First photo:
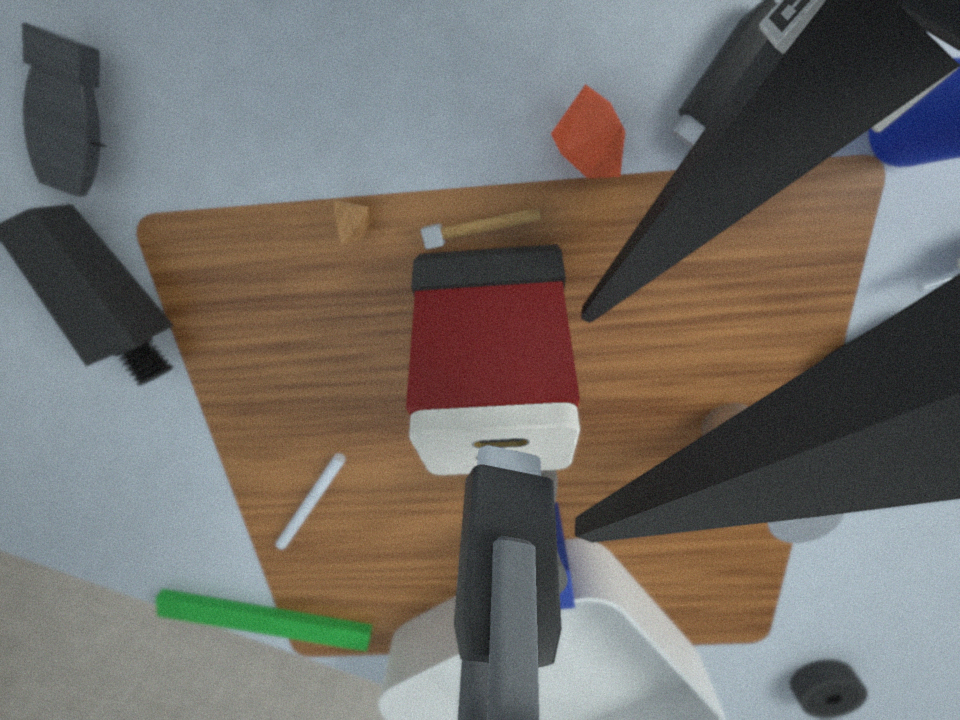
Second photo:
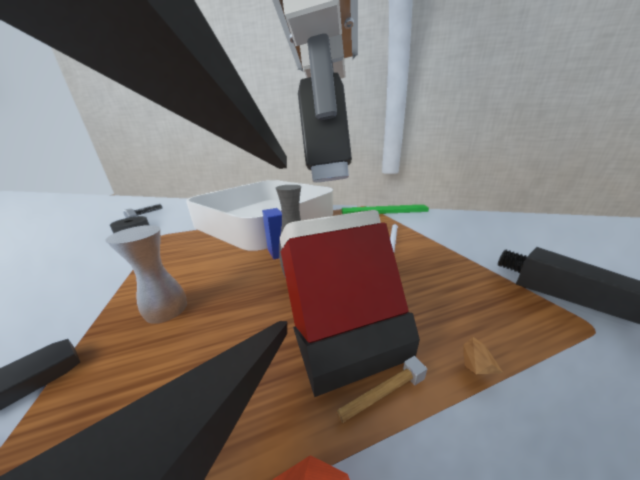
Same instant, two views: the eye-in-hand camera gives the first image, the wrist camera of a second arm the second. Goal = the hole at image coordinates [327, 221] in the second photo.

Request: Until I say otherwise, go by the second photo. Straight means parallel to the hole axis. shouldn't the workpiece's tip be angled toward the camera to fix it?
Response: yes
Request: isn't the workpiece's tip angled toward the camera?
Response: no
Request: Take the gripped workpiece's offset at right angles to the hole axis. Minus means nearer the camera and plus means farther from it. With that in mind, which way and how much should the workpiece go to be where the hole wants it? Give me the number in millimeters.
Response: +26 mm
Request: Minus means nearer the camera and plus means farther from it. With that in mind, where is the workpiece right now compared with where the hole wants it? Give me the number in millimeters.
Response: -26 mm
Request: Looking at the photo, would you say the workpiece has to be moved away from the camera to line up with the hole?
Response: Yes
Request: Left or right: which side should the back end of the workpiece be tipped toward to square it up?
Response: Left
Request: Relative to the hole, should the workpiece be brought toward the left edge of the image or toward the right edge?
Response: It should be brought toward the left edge.
